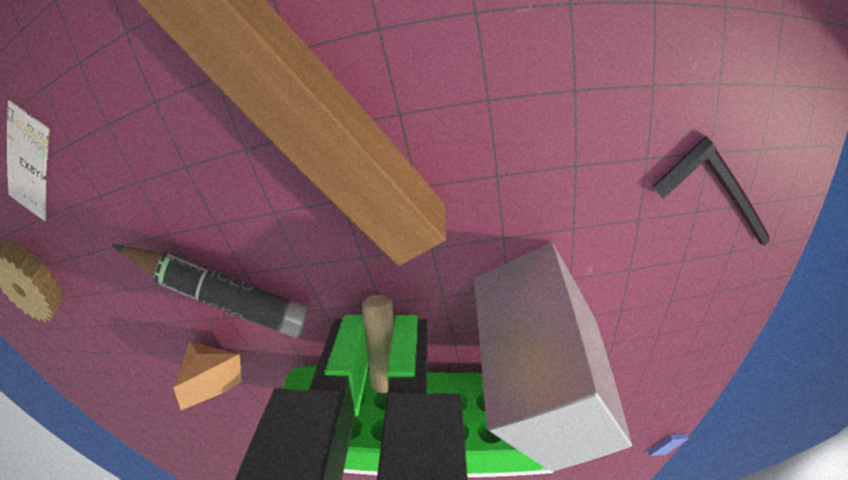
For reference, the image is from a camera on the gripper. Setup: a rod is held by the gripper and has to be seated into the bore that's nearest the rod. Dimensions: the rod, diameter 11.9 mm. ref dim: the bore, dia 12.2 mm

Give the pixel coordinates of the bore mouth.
[386, 399]
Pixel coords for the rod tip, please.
[385, 385]
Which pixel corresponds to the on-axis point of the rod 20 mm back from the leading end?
[381, 349]
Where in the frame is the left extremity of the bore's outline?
[373, 400]
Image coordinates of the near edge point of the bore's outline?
[387, 410]
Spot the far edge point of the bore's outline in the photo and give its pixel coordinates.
[385, 388]
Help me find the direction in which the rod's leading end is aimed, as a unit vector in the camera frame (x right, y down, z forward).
[0.01, 0.92, 0.39]
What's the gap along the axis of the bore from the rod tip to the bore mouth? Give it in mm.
13 mm
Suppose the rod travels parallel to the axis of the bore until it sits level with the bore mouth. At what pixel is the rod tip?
[386, 399]
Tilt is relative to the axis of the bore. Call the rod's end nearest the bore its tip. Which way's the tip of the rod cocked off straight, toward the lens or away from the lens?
Toward
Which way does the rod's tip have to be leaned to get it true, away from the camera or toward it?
Away
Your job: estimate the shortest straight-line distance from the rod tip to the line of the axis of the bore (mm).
0
